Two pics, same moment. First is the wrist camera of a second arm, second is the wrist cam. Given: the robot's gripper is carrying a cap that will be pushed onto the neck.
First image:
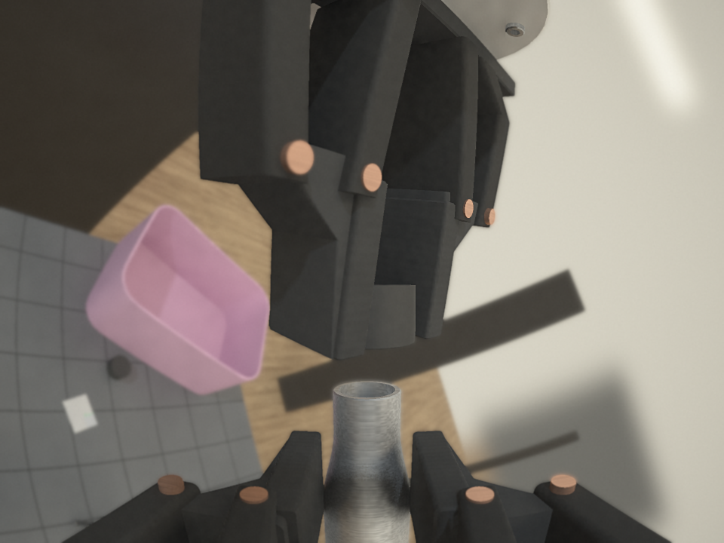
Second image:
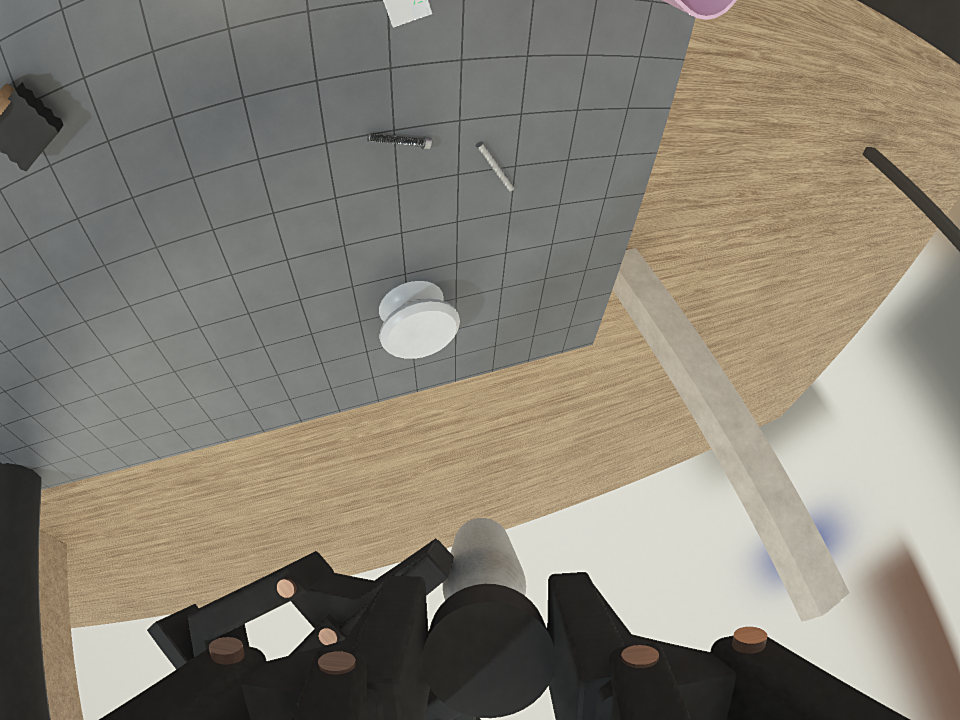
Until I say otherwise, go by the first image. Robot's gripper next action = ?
It's lined up and straight, so slide it straight on.
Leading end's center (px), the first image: (367, 341)
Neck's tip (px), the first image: (366, 389)
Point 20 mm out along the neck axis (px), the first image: (366, 302)
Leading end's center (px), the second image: (487, 637)
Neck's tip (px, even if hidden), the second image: (486, 619)
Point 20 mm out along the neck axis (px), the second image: (488, 654)
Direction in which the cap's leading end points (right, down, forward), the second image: [-0.02, 0.20, 0.98]
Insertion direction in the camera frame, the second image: [-0.02, 0.20, 0.98]
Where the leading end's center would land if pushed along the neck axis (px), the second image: (486, 619)
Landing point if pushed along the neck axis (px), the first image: (367, 389)
